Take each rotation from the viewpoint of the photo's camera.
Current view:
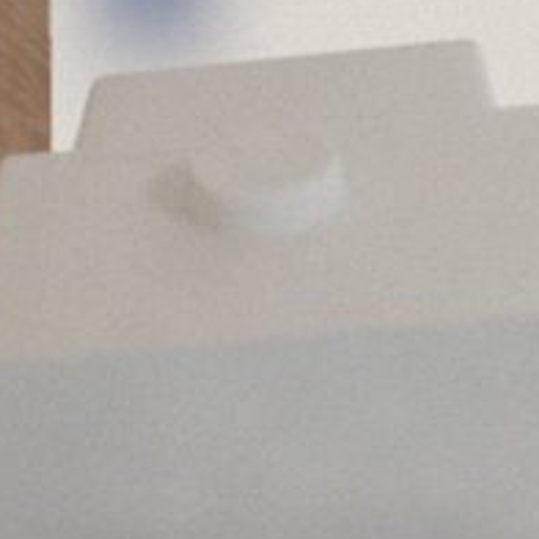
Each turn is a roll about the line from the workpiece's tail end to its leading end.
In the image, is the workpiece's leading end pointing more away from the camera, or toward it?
Away
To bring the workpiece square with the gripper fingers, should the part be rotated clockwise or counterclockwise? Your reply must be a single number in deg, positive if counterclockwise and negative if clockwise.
-7
